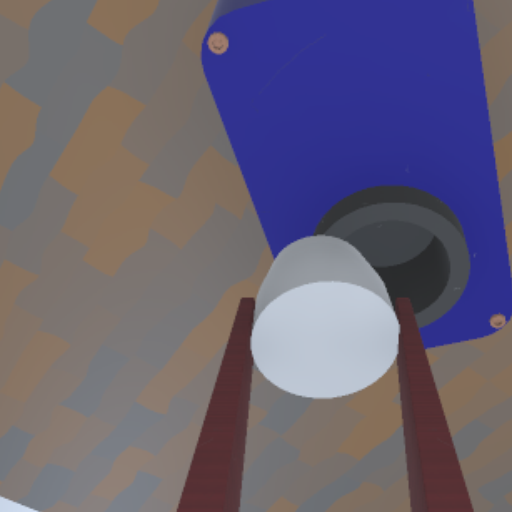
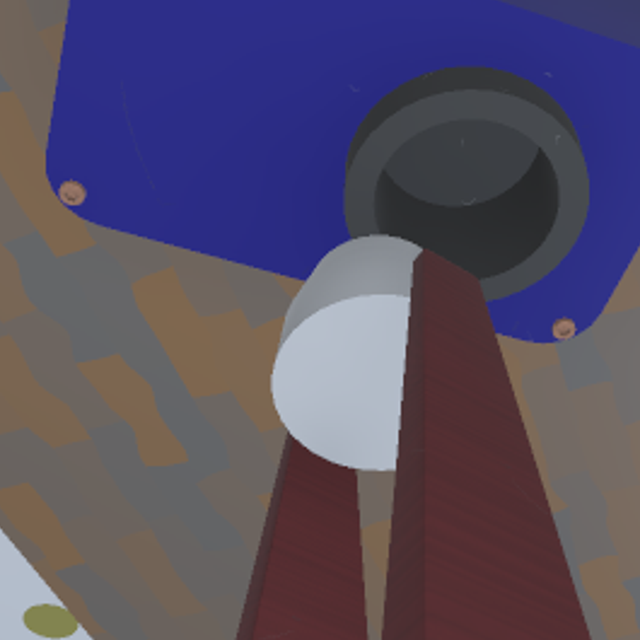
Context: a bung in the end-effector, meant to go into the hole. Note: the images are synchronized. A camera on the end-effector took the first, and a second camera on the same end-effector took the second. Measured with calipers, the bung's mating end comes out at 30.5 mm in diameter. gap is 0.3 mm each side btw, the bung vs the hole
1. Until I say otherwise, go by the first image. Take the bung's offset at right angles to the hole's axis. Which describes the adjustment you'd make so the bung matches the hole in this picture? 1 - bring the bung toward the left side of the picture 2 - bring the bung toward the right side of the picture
2

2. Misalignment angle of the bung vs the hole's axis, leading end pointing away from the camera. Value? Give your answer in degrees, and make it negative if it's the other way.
1

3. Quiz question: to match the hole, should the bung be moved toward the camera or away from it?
Away from it
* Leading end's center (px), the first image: [318, 277]
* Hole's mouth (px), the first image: [389, 272]
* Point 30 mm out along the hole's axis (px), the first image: [398, 348]
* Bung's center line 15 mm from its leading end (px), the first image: [322, 314]
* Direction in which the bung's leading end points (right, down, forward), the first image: [-0.07, -0.62, 0.78]
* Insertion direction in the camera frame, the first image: [0.00, -0.64, 0.77]
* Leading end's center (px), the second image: [377, 297]
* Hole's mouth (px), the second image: [466, 204]
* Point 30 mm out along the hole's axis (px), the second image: [478, 310]
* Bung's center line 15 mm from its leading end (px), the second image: [379, 348]
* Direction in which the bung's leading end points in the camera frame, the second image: [-0.02, -0.58, 0.81]
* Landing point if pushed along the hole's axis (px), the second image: [377, 263]
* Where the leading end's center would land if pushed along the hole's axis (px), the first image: [319, 253]

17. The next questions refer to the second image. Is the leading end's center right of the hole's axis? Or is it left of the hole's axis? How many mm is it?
15.6 mm left

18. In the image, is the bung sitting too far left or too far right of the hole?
Left
